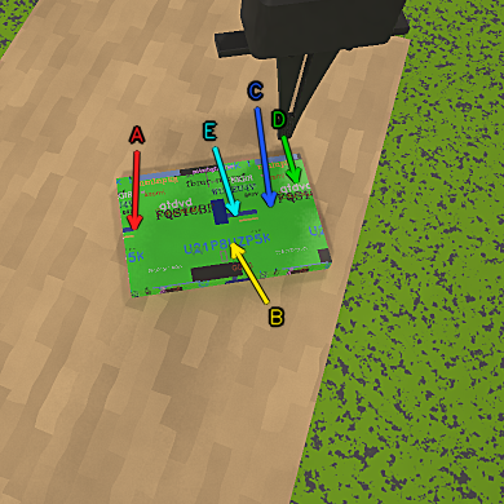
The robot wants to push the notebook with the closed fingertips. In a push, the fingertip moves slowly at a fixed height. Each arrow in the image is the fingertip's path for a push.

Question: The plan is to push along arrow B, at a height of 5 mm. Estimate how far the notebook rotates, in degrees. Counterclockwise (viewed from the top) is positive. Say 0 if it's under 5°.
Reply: 0
